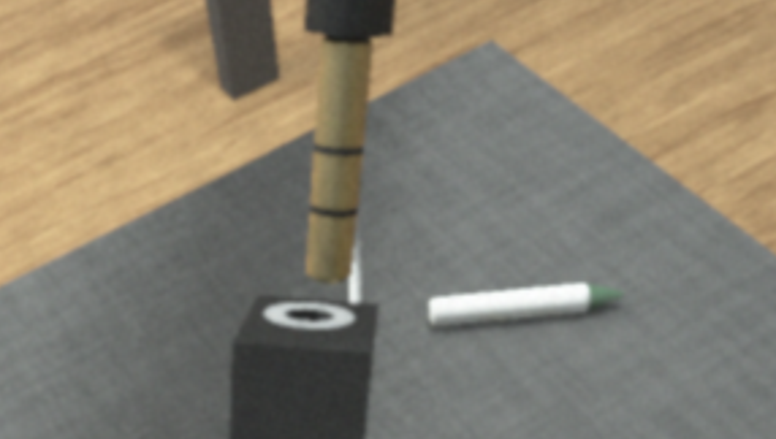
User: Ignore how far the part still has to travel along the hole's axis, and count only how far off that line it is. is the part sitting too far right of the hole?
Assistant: yes
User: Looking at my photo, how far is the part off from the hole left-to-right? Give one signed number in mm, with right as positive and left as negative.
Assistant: +2 mm
